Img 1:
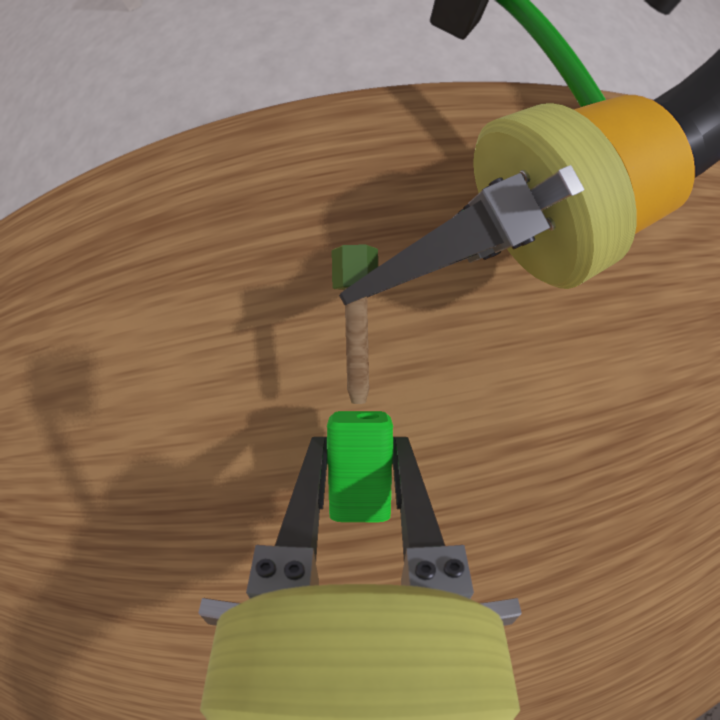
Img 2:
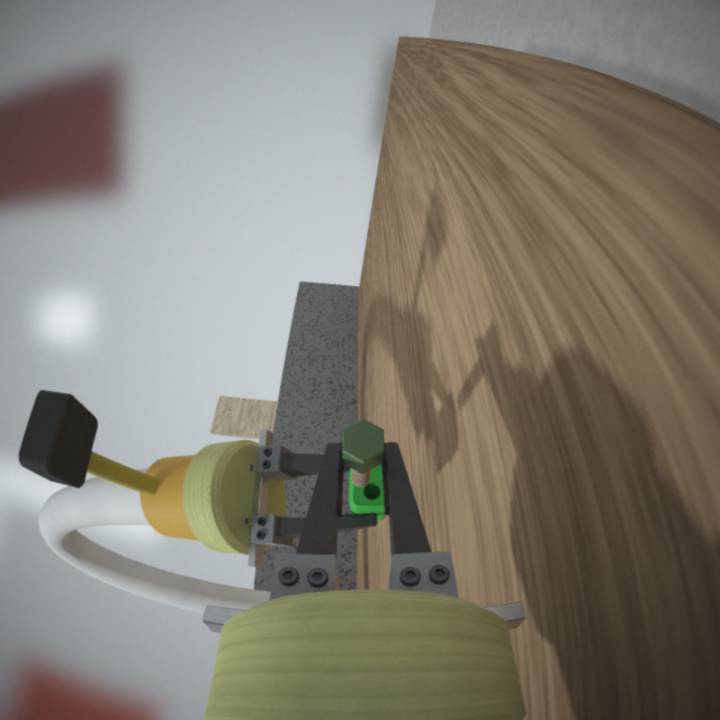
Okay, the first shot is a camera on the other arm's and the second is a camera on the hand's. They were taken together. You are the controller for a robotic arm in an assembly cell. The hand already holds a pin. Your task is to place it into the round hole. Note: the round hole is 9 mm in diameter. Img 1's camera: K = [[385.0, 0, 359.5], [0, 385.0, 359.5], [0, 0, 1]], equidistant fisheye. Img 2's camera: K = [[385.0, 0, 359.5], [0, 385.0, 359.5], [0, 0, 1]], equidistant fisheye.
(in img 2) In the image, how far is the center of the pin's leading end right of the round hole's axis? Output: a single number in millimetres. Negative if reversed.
-5.8
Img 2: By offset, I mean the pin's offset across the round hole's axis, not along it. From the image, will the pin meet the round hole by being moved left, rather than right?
No
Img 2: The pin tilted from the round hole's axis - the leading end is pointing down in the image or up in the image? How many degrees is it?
Down, 1.4 deg
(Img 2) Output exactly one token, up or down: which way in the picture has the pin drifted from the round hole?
up
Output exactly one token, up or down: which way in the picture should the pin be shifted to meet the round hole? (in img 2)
down
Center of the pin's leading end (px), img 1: [358, 402]
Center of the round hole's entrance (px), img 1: [367, 416]
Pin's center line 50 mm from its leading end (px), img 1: [355, 269]
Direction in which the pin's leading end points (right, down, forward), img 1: [0.02, 0.99, 0.10]
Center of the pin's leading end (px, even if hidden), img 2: [360, 481]
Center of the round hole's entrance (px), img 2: [372, 491]
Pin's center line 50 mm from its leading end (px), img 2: [362, 447]
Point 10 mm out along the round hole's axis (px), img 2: [372, 487]
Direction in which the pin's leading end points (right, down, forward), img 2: [-0.02, 0.55, 0.84]
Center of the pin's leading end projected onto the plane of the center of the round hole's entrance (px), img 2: [360, 484]
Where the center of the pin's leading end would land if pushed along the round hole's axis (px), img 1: [358, 420]
